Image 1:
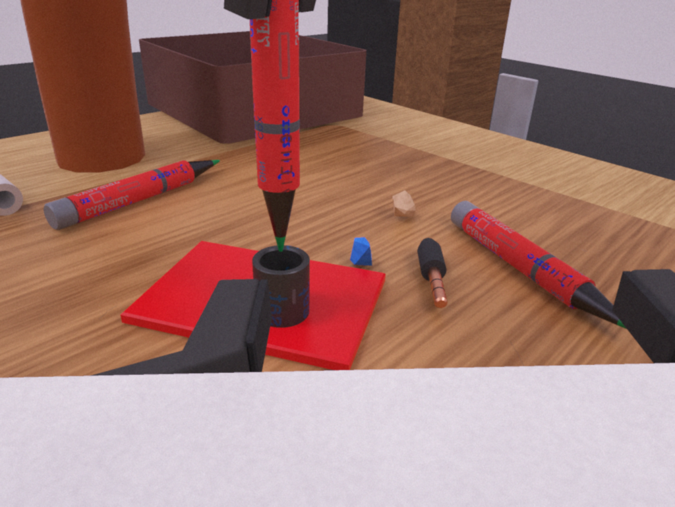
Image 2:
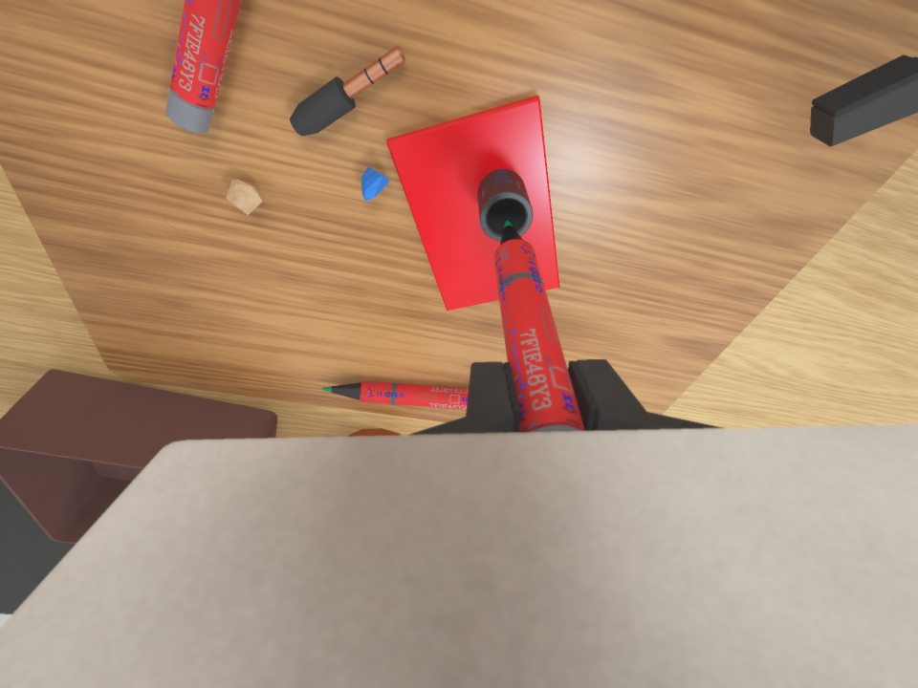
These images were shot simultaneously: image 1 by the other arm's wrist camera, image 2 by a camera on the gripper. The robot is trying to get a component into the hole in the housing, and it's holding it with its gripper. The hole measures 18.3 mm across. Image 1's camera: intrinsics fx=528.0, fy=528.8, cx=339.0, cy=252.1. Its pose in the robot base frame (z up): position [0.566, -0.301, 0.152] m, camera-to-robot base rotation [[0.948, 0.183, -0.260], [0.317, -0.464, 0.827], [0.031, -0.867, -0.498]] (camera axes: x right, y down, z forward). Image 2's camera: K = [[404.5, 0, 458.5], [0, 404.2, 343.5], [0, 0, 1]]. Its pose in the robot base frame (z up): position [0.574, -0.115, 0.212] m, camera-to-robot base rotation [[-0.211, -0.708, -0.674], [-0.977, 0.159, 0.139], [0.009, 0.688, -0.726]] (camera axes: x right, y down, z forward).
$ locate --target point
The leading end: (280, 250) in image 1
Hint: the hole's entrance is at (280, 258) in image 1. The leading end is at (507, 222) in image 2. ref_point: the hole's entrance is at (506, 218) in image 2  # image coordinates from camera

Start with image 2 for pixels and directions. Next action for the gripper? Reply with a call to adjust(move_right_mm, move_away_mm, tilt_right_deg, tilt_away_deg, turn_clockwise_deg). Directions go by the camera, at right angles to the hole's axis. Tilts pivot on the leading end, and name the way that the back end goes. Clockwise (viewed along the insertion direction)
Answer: adjust(0.0, 0.0, 0, 0, 0)
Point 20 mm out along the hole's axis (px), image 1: (279, 217)
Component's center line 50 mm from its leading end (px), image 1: (277, 137)
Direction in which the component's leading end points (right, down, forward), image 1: [-0.03, 0.87, 0.50]
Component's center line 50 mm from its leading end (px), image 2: (520, 285)
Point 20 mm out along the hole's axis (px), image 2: (510, 239)
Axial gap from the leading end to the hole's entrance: 0.40 cm
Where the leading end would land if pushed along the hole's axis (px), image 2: (506, 218)
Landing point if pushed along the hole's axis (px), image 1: (281, 258)
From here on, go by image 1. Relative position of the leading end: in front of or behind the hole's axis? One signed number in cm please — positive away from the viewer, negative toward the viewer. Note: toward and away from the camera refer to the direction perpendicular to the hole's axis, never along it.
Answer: 0.00
